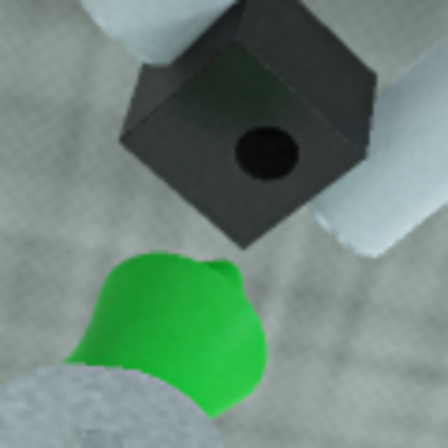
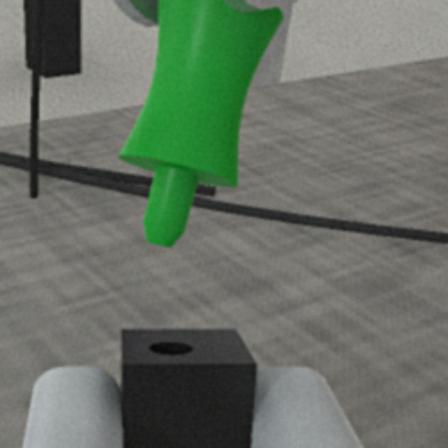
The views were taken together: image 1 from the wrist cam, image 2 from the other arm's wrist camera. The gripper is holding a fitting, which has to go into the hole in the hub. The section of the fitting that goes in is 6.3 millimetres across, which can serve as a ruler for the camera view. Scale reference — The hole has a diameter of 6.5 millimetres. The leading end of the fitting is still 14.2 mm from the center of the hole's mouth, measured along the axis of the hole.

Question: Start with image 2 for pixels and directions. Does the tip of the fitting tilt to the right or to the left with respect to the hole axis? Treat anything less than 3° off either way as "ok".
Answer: Left
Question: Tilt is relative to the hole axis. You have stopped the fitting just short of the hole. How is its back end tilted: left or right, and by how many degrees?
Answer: Right, 13°
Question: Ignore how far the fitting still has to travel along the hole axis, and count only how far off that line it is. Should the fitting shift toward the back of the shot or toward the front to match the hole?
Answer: Toward the front
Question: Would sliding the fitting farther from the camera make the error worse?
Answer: Yes
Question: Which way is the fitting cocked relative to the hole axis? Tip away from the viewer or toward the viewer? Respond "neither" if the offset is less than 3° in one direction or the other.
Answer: Toward
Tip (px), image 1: (225, 275)
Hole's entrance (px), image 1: (266, 153)
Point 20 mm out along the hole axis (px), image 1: (242, 272)
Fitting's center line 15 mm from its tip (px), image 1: (160, 358)
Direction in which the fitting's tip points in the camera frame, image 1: [0.49, -0.61, 0.62]
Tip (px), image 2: (159, 245)
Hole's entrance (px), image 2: (170, 348)
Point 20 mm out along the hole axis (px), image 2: (175, 209)
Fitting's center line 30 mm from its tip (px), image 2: (213, 30)
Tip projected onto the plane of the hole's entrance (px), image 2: (156, 338)
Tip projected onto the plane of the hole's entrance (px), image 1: (242, 192)
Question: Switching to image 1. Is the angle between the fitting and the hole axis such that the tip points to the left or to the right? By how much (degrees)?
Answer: Right, 17°
